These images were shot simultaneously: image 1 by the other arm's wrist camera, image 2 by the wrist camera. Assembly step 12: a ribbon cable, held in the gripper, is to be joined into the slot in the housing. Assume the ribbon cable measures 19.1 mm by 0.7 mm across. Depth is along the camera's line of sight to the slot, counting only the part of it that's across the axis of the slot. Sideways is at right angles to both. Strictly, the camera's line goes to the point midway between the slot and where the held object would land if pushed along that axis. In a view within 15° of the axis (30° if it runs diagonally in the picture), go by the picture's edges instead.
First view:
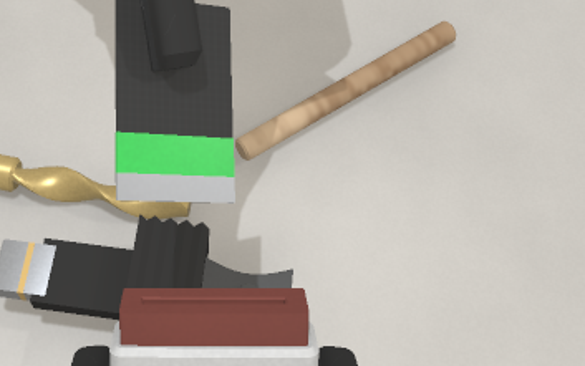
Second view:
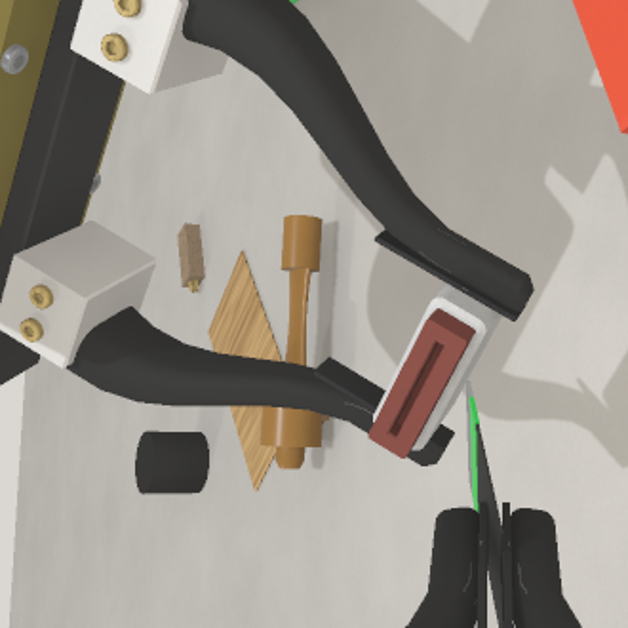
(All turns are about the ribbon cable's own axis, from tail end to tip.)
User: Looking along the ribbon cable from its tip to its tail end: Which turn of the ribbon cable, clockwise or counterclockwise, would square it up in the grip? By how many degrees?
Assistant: 1° counterclockwise
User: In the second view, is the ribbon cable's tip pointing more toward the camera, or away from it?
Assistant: away
